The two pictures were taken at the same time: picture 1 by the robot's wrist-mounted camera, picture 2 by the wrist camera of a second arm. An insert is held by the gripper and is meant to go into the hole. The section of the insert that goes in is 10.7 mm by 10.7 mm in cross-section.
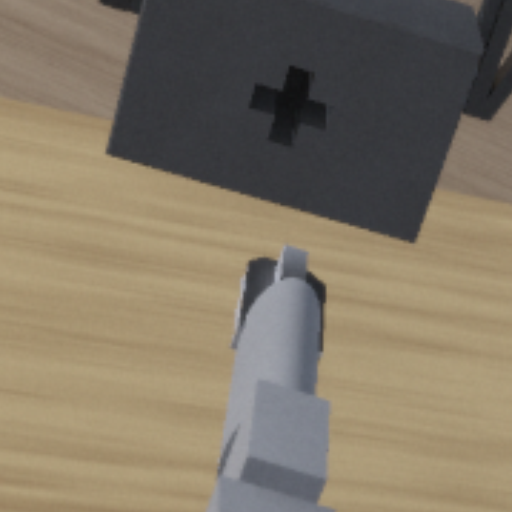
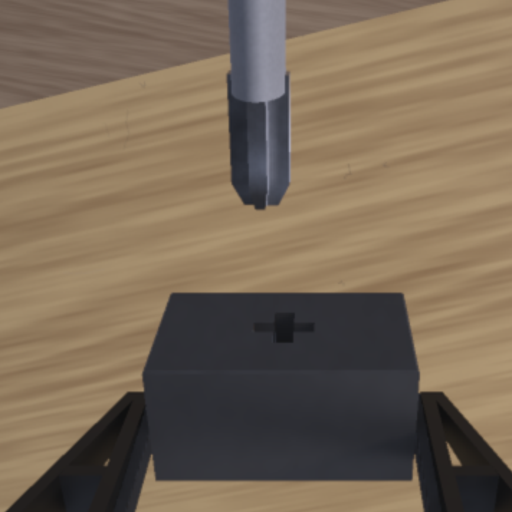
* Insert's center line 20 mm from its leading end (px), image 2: [259, 95]
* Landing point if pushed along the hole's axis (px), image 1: [288, 219]
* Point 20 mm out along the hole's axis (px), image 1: [286, 157]
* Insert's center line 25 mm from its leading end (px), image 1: [276, 354]
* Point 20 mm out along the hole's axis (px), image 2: [281, 223]
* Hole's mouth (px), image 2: [283, 327]
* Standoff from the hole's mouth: 18 mm
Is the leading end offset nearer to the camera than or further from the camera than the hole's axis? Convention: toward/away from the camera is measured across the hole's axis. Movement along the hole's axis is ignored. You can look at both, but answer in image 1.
Further
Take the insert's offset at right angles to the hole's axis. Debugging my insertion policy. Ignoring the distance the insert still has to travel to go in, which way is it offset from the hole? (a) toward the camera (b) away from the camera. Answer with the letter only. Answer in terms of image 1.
b
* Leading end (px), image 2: [261, 203]
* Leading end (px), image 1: [285, 270]
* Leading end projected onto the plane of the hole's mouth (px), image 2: [264, 288]
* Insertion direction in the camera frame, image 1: [0.01, -0.51, 0.86]
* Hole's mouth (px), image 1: [291, 107]
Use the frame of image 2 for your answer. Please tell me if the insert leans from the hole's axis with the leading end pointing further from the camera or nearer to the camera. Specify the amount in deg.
Further, 0.1°
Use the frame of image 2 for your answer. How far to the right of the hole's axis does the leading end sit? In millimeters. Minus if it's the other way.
-3
